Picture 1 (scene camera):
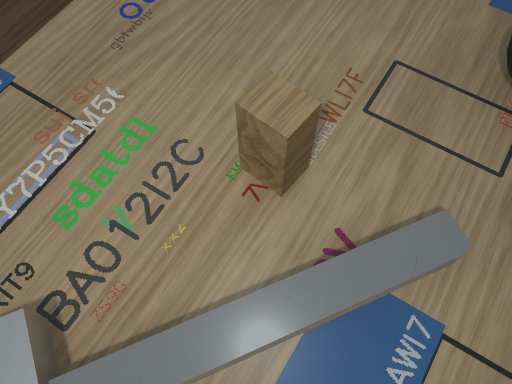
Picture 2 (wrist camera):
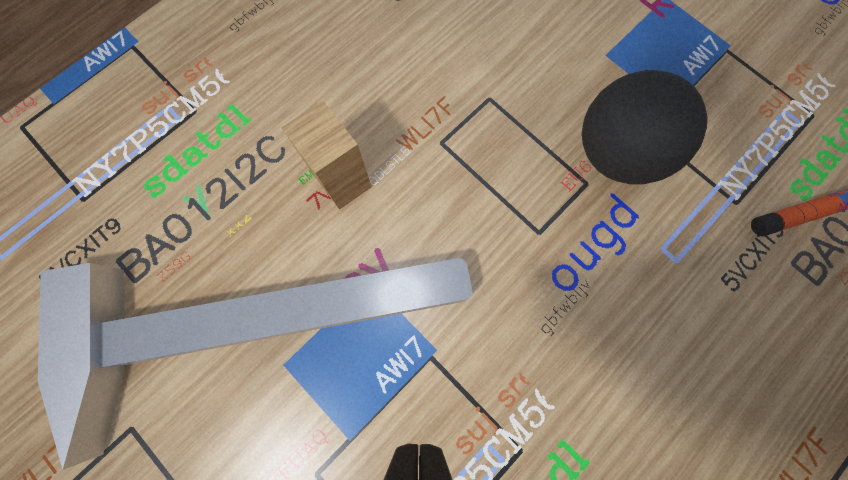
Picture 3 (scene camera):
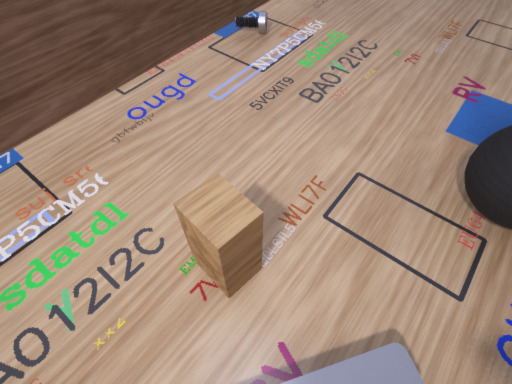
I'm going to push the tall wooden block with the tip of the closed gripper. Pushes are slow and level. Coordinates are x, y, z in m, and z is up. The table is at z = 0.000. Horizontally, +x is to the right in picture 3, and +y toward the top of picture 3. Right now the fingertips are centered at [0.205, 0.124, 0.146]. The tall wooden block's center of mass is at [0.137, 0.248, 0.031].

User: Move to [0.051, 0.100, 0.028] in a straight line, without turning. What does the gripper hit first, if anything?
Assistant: Nothing
